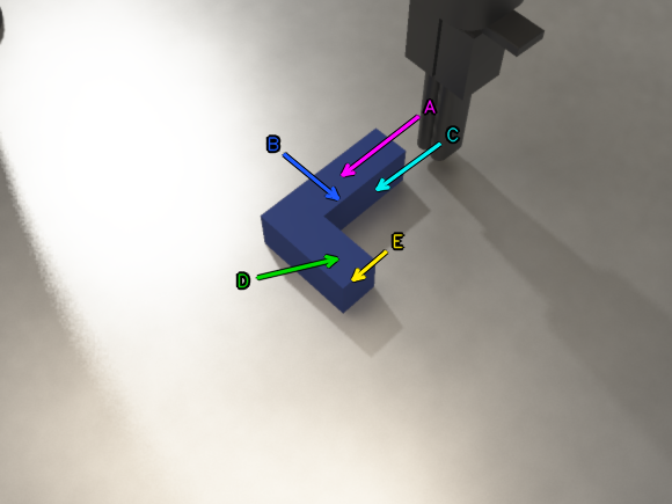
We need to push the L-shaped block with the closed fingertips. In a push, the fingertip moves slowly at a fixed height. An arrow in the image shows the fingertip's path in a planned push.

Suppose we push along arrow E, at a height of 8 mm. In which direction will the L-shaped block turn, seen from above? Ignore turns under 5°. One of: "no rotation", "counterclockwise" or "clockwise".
clockwise
